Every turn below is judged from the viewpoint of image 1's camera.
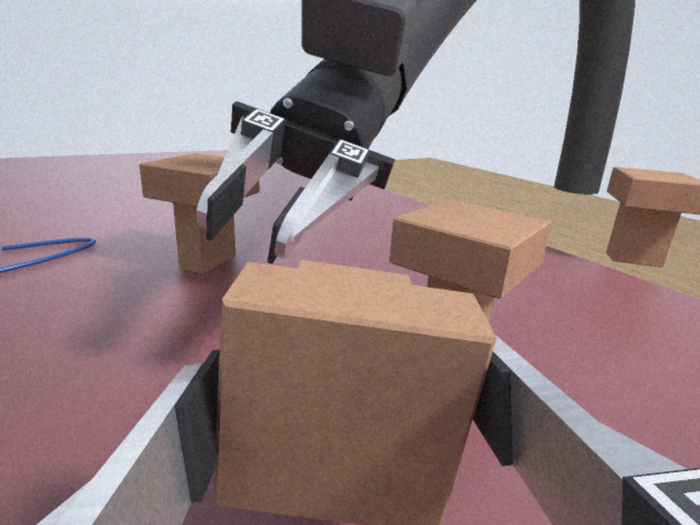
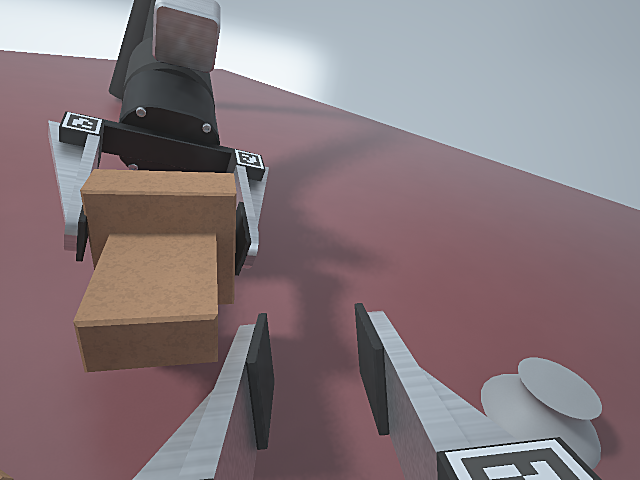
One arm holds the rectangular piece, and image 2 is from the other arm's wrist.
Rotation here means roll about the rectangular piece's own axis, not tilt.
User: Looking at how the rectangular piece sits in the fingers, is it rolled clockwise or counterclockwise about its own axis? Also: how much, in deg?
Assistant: Clockwise, 12°
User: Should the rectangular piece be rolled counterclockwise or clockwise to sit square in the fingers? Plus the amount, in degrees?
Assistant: Counterclockwise, 12°
